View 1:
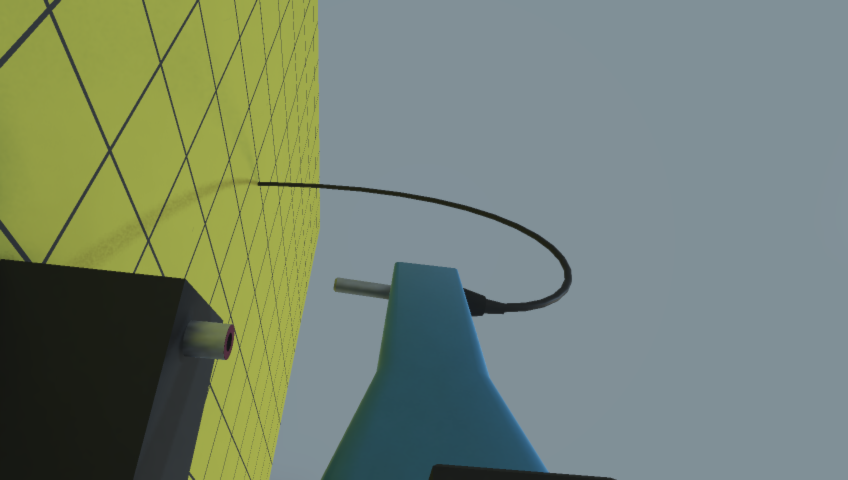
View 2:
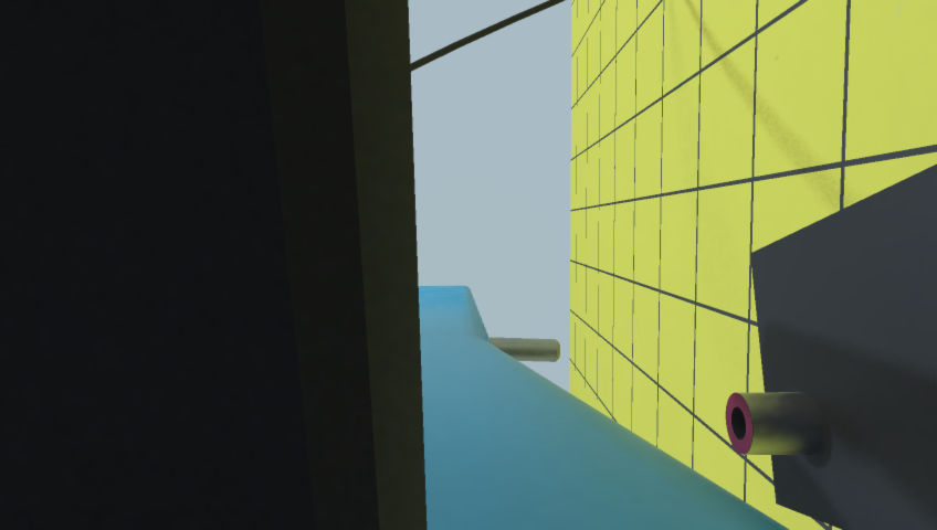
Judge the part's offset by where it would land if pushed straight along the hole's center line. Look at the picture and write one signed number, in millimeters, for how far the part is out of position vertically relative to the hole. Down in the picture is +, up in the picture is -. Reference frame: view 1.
-17.0 mm
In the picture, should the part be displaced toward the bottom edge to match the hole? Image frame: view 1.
Yes
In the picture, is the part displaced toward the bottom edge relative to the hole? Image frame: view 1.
No
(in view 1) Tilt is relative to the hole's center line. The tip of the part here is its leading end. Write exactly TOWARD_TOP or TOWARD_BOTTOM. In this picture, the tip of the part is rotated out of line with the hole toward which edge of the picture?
TOWARD_TOP
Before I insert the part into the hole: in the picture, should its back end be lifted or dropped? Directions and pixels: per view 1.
Lifted
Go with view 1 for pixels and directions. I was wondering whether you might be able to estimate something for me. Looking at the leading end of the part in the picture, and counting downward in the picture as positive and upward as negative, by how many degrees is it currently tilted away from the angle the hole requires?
-1.9°
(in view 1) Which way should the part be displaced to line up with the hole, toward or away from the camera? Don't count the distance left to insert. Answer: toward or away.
toward
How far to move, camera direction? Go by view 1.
15.7 mm toward the camera.
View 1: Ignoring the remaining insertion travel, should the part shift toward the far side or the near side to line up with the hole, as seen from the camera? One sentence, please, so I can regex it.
It should shift toward the near side.
